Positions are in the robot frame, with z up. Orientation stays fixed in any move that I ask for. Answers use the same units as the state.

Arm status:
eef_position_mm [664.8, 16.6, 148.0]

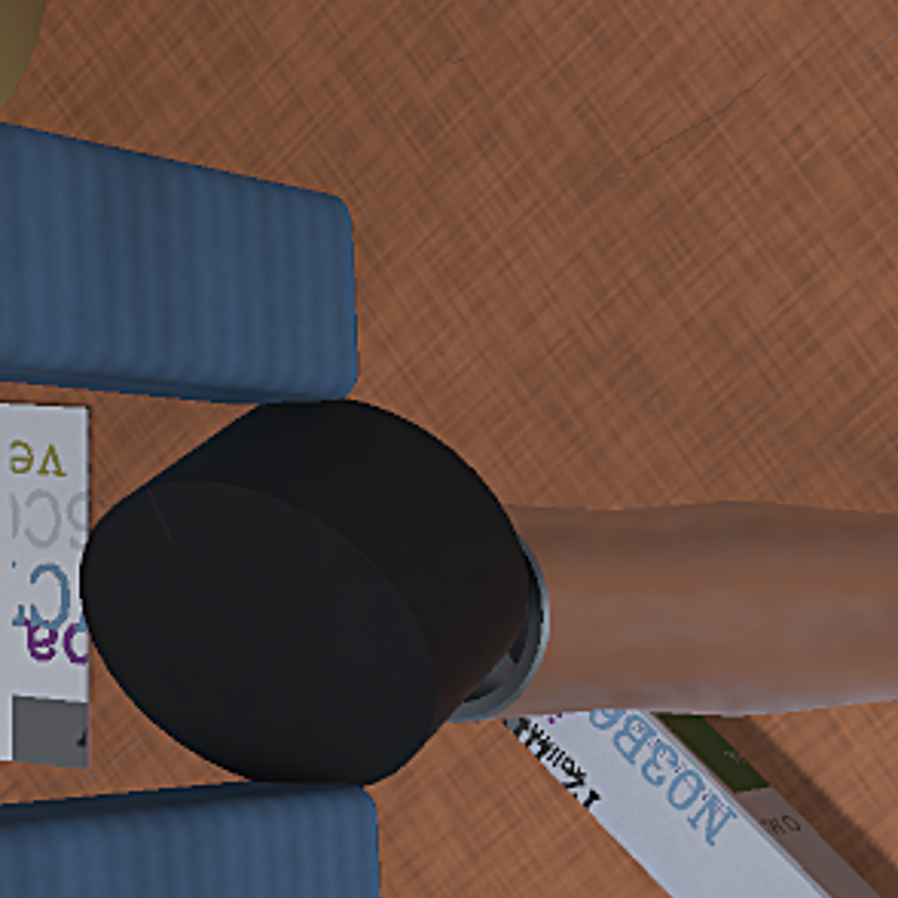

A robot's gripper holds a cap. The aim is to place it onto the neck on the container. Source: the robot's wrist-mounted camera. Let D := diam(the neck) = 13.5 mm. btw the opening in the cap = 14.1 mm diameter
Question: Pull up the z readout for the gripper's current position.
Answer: 148.0 mm
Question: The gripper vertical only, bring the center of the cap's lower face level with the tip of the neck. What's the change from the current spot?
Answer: [0.0, 0.0, -6.7]
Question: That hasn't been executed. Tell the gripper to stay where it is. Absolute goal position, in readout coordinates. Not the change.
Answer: [664.8, 16.6, 148.0]
